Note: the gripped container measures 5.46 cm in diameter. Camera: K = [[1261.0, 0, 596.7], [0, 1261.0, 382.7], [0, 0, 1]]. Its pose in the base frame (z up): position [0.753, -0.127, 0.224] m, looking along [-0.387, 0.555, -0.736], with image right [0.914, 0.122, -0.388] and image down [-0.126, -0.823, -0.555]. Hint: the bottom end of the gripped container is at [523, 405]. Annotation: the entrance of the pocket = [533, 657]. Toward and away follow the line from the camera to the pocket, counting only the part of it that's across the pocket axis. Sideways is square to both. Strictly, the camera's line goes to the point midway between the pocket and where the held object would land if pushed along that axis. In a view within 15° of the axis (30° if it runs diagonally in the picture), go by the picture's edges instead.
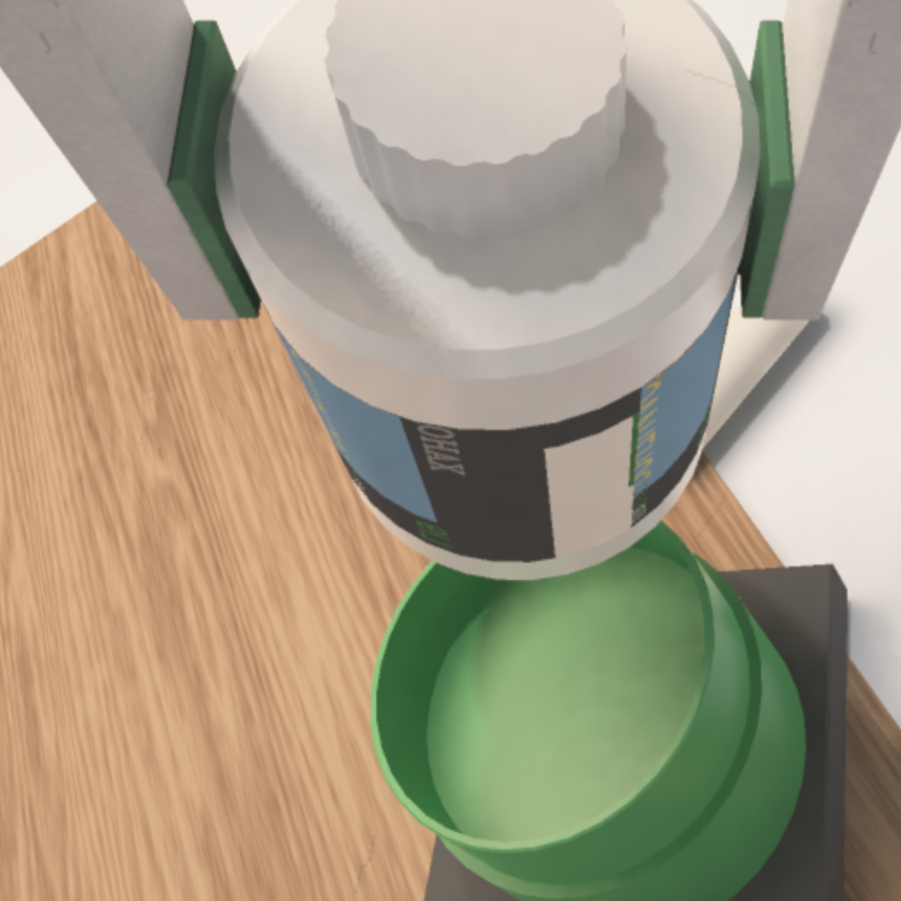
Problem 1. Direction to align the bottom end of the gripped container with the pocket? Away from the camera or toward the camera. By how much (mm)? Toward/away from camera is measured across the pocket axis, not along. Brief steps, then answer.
Leading end at [523, 405], pocket at [533, 657]
Gap along the axis ≈ 31.2 mm
Pushed straight in, it lands at [604, 506]
Its miss has a component of 61.1 px away from the camera
Scale that way ≈ 4.97 px/mm
Offset = 61.1 / 4.97 = 12.3 mm
Final answer: 12.3 mm toward

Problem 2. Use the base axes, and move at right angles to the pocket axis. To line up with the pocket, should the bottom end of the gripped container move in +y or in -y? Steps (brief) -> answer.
Move right ≈ -24.8 mm, along [0.71, 0.71, 0.00]
Move away from the camera ≈ -12.3 mm, along [-0.71, 0.71, 0.00]
y: -24.8 × 0.71 + -12.3 × 0.71 = -26.3 mm
Final answer: -y

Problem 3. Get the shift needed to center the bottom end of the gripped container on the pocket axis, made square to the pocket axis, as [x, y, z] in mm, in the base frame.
[-8.8, -26.3, 0.0]

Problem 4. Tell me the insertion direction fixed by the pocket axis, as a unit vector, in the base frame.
[0.00, 0.00, -1.00]

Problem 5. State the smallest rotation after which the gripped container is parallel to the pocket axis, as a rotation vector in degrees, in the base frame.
[-9, -24, 0]

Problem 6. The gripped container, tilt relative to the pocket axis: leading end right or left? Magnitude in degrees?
10° left

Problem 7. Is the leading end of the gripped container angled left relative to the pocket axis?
Yes

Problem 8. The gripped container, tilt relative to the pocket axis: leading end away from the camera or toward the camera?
Away

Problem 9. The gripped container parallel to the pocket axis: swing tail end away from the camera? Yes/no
Yes

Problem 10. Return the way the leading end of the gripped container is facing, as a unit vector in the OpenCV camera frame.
[0.00, 0.42, 0.91]

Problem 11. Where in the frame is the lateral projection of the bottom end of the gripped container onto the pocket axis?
[438, 569]
